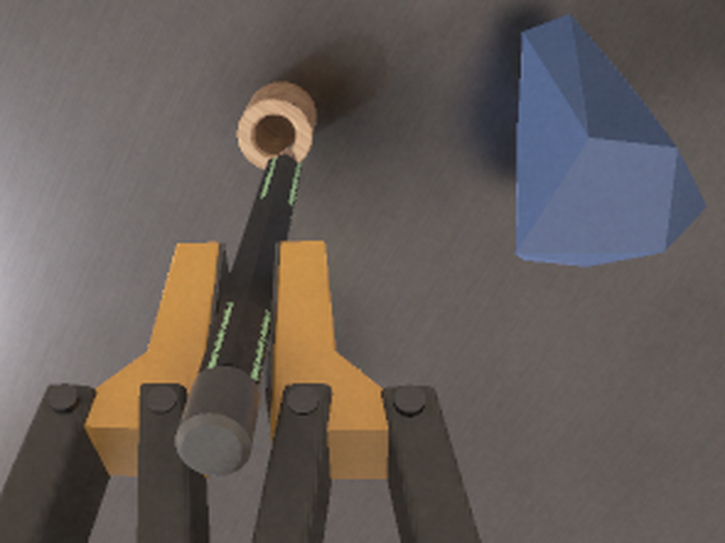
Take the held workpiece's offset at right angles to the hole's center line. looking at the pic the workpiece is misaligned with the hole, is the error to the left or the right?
to the right
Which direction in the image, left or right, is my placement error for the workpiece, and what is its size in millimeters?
Right, 4.9 mm
